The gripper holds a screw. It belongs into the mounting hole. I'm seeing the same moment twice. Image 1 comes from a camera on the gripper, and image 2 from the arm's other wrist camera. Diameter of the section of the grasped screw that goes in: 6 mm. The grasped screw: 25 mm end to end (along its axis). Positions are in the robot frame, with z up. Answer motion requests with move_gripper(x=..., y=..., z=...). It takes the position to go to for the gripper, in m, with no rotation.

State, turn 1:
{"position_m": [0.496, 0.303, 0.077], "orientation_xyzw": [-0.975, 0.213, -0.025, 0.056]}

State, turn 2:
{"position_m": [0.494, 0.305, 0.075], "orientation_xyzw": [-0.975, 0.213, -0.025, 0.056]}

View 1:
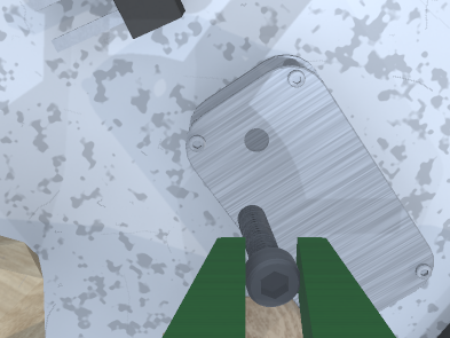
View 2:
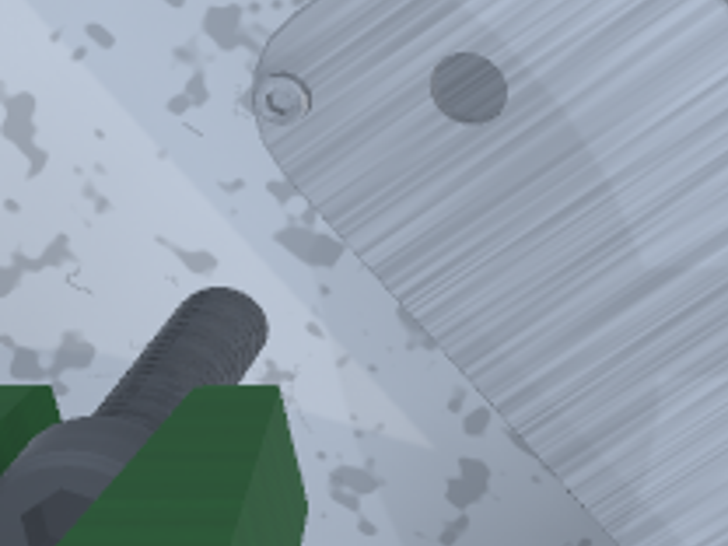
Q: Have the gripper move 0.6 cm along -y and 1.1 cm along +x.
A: move_gripper(x=0.505, y=0.299, z=0.075)

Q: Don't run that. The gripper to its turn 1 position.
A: move_gripper(x=0.496, y=0.303, z=0.077)
